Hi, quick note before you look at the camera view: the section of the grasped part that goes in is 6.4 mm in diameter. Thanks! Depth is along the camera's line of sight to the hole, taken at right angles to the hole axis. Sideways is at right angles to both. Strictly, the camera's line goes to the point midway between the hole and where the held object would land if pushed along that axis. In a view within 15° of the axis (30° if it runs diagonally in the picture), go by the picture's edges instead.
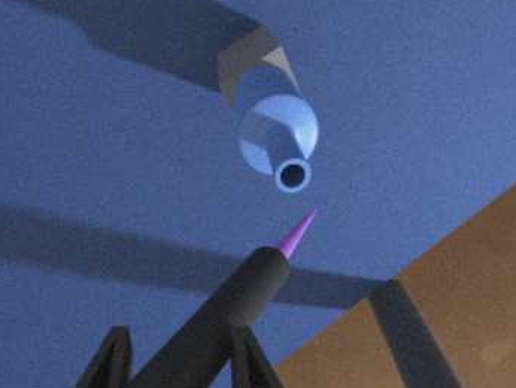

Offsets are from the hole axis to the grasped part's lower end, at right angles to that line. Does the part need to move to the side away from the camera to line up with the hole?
Yes
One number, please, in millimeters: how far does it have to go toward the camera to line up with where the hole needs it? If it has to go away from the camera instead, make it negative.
-1 mm
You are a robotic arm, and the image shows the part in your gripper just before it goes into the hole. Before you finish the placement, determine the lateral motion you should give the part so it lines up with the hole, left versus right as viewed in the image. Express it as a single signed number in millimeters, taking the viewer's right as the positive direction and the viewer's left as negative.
-3 mm
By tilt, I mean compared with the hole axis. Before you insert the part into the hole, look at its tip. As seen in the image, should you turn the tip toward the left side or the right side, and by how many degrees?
The left side, 19 degrees
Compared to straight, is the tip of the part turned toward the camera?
No
